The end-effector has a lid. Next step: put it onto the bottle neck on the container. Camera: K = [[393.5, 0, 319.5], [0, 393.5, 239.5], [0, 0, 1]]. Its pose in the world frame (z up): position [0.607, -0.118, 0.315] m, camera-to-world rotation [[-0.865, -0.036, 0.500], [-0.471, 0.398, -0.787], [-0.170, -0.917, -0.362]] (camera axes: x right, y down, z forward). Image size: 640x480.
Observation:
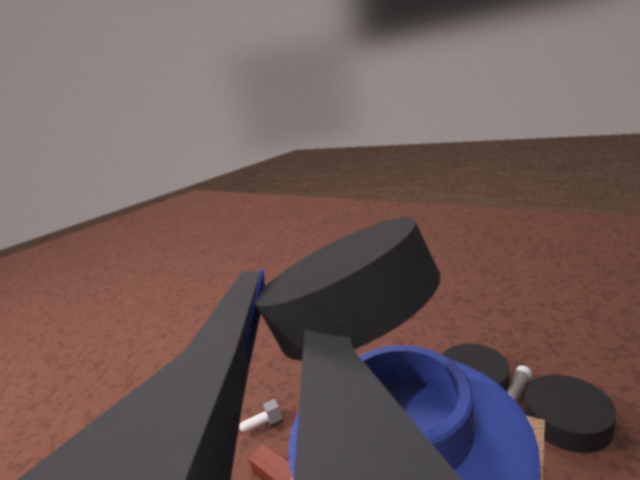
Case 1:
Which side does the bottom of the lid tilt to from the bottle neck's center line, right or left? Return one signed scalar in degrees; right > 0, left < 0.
18
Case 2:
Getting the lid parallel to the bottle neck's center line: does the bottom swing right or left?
left
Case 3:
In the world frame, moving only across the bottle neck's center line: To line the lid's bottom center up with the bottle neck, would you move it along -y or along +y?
-y
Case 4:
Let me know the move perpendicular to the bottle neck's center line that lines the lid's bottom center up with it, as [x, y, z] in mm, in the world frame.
[-6.4, -10.9, 0.0]
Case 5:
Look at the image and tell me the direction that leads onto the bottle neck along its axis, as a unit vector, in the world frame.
[0.00, 0.00, -1.00]
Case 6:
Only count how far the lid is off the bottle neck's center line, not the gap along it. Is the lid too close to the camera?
Yes.
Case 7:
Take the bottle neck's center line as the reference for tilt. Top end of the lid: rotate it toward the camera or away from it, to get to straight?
Toward
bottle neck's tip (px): (399, 387)
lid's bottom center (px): (358, 307)
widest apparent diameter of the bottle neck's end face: 135 px
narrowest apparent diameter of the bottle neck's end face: 98 px
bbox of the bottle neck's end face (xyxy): [334, 345, 469, 443]
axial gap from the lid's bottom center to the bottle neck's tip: 42 mm
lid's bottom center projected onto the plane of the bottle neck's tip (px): (373, 403)
